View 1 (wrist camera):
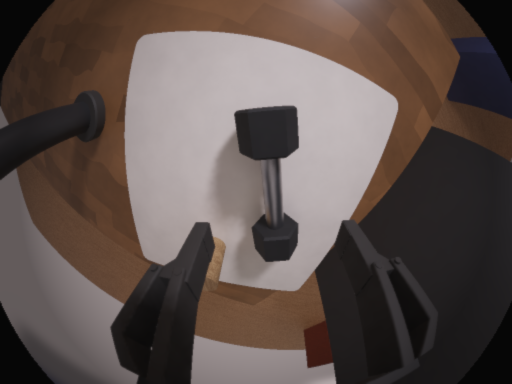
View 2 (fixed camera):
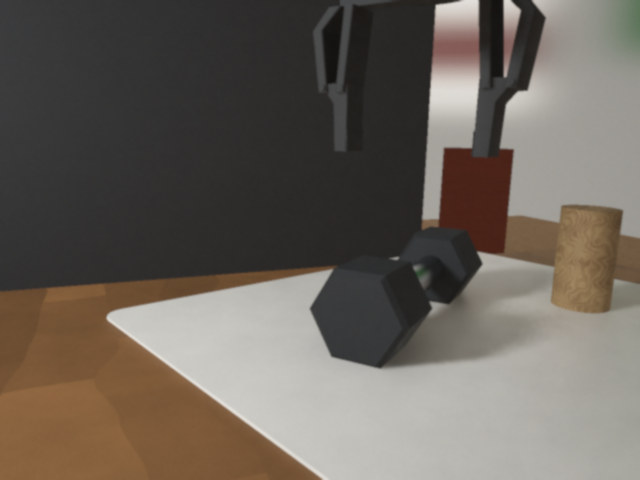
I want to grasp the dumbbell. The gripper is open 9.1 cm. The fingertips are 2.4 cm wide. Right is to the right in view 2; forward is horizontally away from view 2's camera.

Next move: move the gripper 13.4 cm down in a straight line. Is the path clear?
No.
